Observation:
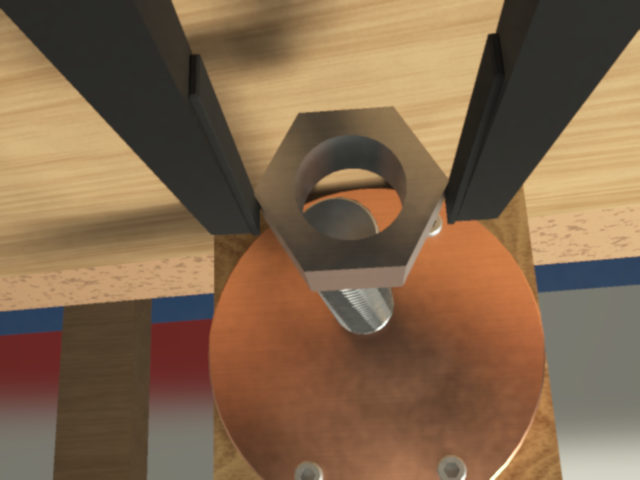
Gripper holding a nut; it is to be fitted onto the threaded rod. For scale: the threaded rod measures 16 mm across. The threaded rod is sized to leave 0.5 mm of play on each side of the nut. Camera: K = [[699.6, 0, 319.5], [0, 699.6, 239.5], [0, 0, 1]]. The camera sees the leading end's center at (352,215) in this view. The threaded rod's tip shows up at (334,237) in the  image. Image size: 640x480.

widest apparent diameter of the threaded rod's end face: 83 px
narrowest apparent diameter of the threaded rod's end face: 78 px
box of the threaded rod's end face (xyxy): [294, 198, 376, 278]
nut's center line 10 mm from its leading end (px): (350,194)
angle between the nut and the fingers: 2°
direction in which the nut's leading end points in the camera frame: [0.07, 0.29, 0.96]
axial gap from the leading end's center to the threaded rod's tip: 4.4 mm
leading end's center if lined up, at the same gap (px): (331,230)
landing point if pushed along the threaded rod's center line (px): (354,223)

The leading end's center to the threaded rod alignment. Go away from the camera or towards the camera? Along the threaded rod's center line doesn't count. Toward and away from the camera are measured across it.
towards

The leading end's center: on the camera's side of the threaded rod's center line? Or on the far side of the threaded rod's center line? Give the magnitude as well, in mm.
far side, 1.3 mm
